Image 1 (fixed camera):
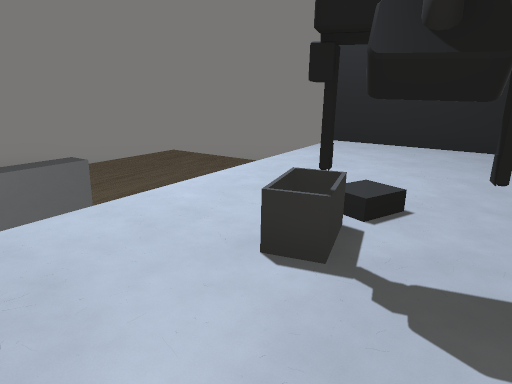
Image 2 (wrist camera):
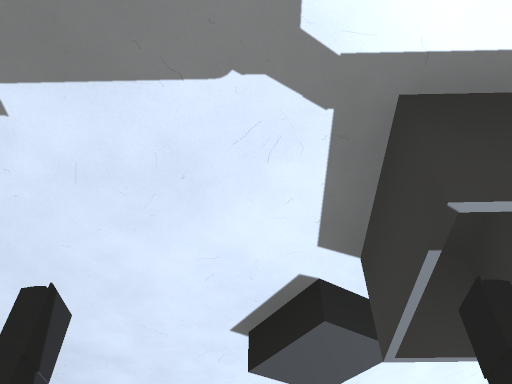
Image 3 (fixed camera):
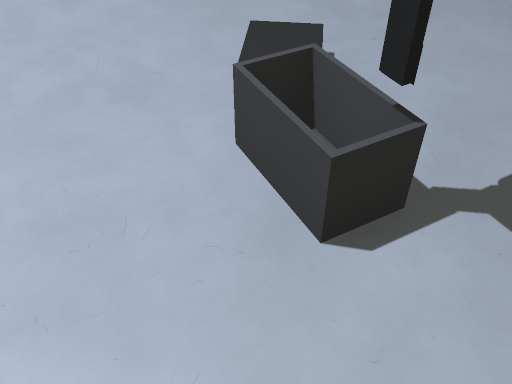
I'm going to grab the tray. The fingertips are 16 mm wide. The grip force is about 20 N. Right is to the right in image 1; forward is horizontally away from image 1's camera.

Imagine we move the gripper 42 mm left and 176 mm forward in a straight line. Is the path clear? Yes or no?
Yes
